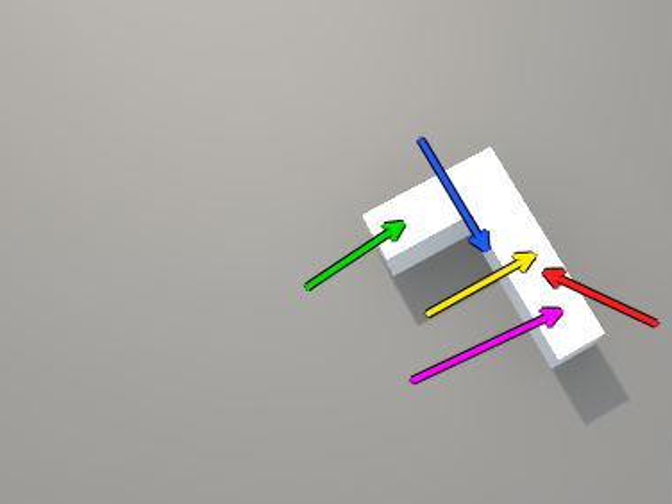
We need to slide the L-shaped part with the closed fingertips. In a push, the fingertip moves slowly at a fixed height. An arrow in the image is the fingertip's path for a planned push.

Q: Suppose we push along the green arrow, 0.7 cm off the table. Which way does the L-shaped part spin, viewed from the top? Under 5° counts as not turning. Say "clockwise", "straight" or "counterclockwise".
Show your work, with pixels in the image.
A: The push goes from [308, 286] to [401, 224].
In the image, it goes mostly right.
The center of mass is at [490, 248]. Projected to the push's height, it's at [489, 252].
The push's line passes above the center of mass.
Pushing right, above the center of mass, turns it clockwise.
Answer: clockwise
